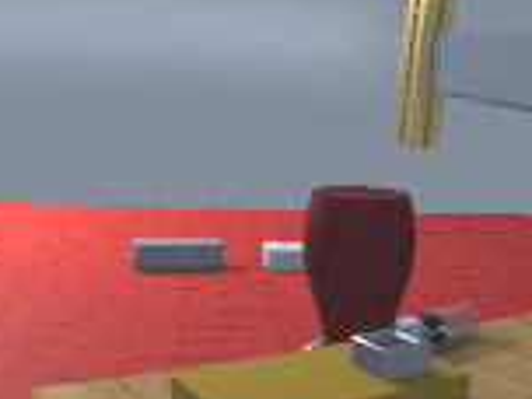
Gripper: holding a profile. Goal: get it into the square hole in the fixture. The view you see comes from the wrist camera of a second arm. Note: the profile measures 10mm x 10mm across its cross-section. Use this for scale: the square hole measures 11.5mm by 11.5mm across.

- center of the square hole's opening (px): (392, 338)
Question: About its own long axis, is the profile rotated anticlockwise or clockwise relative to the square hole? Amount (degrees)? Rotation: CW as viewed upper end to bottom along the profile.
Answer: Can't tell exactly from this view: probably between 19 deg clockwise and 30 deg anticlockwise. A closer look or another angle would help.
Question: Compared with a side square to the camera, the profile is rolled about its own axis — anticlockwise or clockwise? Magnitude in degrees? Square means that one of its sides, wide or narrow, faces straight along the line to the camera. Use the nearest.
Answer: Can't tell exactly from this view: somewhere between 5 deg clockwise and 44 deg anticlockwise. I'd look again from closer, or from another side.
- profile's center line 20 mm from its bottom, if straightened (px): (420, 78)
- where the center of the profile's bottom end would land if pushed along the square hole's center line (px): (405, 343)
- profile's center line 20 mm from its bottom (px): (423, 78)
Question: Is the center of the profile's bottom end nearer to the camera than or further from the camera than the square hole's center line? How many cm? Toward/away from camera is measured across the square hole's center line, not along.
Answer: Can't tell exactly from this view: probably between 1.20 cm nearer and 0.30 cm further. A closer look or another angle would help.
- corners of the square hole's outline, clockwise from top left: (366, 336), (395, 331), (417, 340), (388, 346)
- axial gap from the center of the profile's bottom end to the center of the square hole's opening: 6.16 cm
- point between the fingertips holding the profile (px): (418, 60)
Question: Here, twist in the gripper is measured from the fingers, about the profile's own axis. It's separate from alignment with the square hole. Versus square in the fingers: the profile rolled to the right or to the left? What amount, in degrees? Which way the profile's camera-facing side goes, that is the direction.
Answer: Can't tell exactly from this view: probably between 31 deg left and 18 deg right. A closer look or another angle would help.
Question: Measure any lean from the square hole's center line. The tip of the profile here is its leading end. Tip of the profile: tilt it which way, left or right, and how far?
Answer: 2° to the right
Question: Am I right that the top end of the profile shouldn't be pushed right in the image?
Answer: Yes
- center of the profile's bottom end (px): (415, 145)
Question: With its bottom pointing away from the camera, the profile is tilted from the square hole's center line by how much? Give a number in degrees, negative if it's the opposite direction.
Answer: +6
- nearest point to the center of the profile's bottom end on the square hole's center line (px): (401, 143)
